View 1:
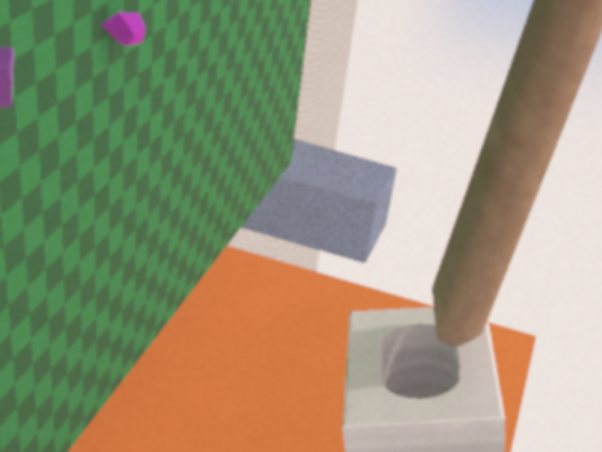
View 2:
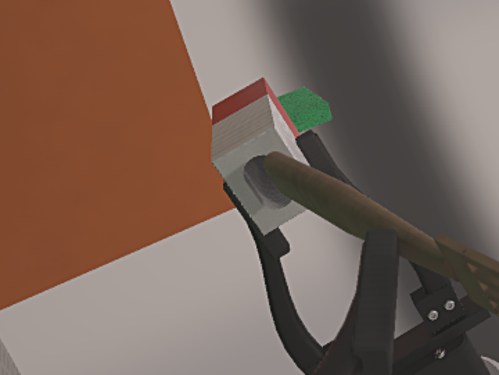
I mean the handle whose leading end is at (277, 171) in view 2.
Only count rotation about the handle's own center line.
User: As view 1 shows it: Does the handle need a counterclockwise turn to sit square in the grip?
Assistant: no
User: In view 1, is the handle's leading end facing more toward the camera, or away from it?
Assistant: away
